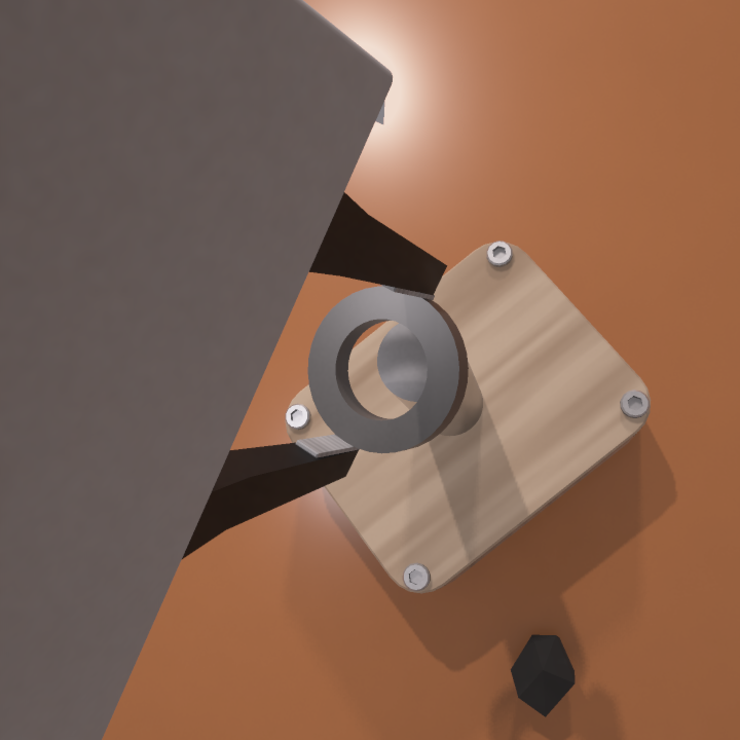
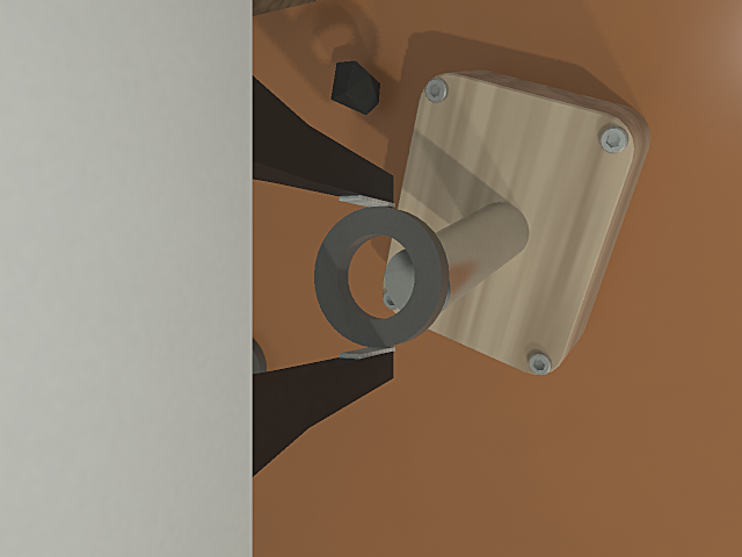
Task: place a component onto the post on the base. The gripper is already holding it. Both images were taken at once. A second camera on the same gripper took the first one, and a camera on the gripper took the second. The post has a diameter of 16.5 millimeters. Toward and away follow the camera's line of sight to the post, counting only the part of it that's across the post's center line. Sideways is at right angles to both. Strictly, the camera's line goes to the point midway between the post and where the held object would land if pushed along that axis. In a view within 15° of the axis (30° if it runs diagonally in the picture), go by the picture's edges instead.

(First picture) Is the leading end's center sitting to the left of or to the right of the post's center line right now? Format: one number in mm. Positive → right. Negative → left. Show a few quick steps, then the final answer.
Leading end at (391, 369), post at (419, 359)
Gap along the axis ≈ 12.9 mm
Pushed straight on, it lands at (404, 383)
Its miss has a component of 15.9 px left
Scale that way ≈ 5.22 px/mm
Offset = 15.9 / 5.22 = 3.0 mm
Final answer: -3.0
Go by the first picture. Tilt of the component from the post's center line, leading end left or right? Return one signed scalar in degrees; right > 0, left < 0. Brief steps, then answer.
Leading end at (391, 369)
10 mm back along its center line: (366, 369)
If it were straight, that would be at (380, 357)
The difference has a component of 14.9 px left
At about 6.04 px/mm, that's 14.9 / 6.04 = 2.5 mm
Its rear end leans asin(2.5 / 10) = 14° that way, so its leading end points right
Final answer: 14
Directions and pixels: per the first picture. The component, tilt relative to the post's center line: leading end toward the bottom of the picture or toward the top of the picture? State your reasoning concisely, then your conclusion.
Leading end at (391, 369)
10 mm back along its center line: (366, 369)
If it were straight, that would be at (380, 357)
The difference has a component of 11.2 px toward the bottom of the picture
At about 6.02 px/mm, that's 11.2 / 6.02 = 1.9 mm
Its rear end leans asin(1.9 / 10) = 11° that way, so its leading end points toward the top of the picture
Final answer: up
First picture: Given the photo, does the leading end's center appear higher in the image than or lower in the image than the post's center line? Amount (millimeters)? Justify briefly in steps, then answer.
Leading end at (391, 369), post at (419, 359)
Gap along the axis ≈ 12.9 mm
Pushed straight on, it lands at (404, 383)
Its miss has a component of 24.0 px toward the bottom of the picture
Scale that way ≈ 5.16 px/mm
Offset = 24.0 / 5.16 = 4.7 mm
Final answer: 4.7 mm lower
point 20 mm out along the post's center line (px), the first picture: (401, 333)
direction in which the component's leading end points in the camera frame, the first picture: [0.44, 0.00, 0.90]
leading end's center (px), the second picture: (384, 277)
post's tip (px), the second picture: (416, 284)
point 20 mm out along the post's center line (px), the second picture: (370, 313)
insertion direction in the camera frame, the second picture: [0.52, -0.29, 0.81]
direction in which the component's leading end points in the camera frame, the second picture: [0.44, 0.00, 0.90]
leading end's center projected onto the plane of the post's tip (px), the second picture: (414, 260)
